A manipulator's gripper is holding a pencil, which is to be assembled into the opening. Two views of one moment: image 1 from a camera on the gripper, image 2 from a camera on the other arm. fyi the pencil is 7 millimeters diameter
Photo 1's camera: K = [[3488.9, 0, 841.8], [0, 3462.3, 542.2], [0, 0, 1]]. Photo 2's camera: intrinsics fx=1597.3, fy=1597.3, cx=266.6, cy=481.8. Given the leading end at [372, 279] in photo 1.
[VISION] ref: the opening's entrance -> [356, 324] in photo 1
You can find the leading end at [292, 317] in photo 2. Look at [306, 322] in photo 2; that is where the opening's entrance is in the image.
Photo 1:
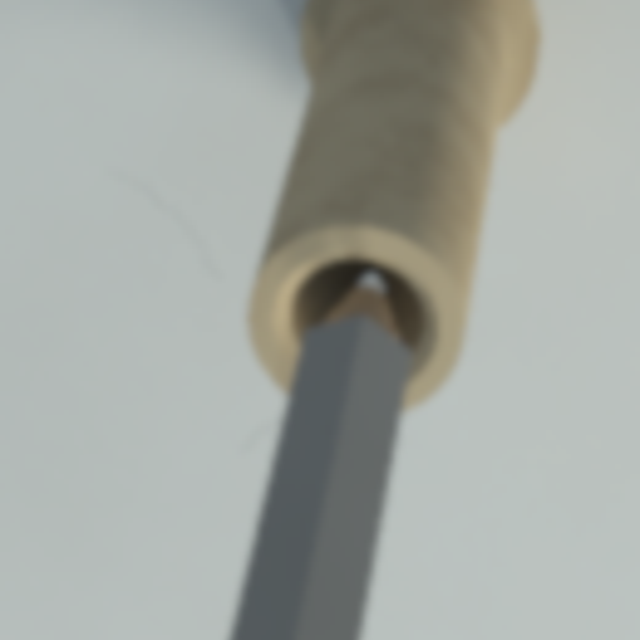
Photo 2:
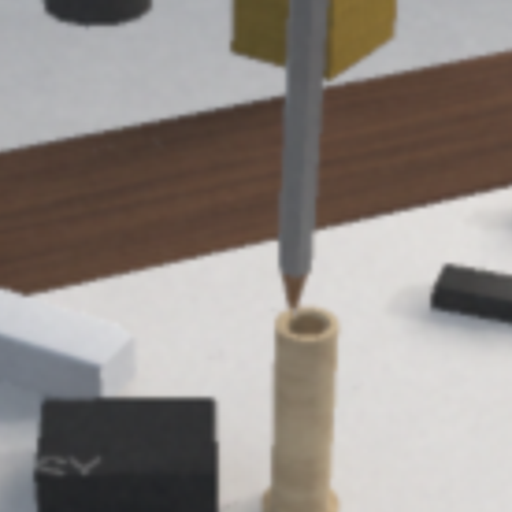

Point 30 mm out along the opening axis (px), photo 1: [299, 574]
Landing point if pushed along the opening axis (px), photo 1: [372, 277]
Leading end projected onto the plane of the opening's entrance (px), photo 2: [292, 318]
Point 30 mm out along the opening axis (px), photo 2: [311, 187]
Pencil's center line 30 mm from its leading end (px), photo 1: [318, 533]

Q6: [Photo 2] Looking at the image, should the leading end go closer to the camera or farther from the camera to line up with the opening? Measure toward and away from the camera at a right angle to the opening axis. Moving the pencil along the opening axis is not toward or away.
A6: Closer

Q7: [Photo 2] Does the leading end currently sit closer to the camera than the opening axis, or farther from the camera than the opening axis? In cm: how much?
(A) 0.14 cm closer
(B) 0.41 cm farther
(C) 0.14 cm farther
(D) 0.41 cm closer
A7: C
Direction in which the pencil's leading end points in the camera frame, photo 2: [-0.03, 0.78, 0.62]

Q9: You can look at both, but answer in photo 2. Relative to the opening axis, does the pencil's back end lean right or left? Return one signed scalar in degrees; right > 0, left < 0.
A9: 1

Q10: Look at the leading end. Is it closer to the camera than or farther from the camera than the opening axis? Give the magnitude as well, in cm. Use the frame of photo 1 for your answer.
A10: Closer, 0.32 cm

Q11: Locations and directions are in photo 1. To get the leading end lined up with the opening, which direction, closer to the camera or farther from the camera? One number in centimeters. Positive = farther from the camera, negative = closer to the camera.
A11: 0.32
